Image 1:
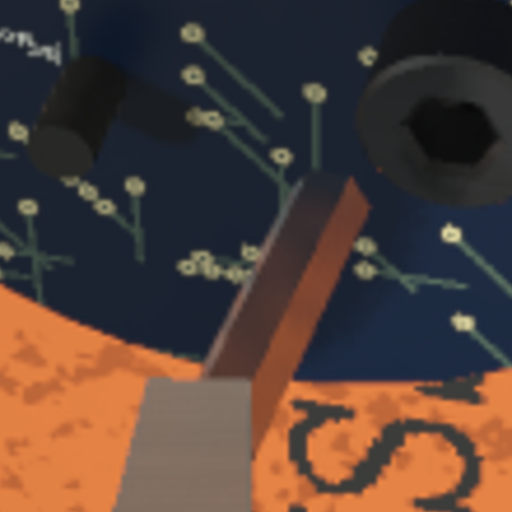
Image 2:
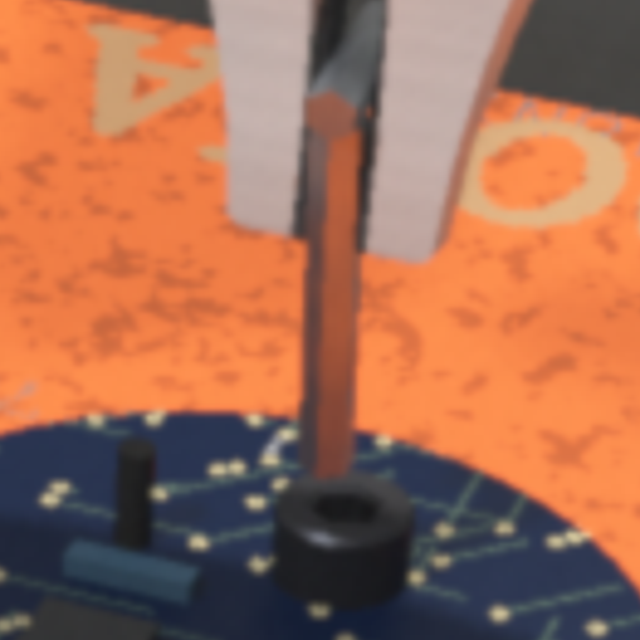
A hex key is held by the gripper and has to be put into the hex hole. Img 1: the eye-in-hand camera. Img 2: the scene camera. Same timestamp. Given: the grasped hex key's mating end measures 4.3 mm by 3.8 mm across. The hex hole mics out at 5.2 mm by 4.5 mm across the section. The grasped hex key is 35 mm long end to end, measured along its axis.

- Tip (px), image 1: [332, 195]
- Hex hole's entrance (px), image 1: [451, 137]
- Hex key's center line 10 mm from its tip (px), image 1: [269, 325]
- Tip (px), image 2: [325, 465]
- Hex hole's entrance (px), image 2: [345, 503]
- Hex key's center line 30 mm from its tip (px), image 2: [338, 131]
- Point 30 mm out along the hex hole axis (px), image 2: [370, 158]
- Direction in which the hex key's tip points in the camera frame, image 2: [0.00, 0.80, 0.60]
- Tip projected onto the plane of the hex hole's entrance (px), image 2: [320, 536]
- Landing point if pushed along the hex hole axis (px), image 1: [358, 120]

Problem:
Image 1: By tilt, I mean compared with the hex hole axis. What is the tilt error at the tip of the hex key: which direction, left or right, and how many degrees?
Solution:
Right, 5°

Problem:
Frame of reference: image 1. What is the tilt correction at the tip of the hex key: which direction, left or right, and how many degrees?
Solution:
Left, 5°

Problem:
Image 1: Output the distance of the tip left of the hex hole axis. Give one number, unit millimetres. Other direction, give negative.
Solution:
5

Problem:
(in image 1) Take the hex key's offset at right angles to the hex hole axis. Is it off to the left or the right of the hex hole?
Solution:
left
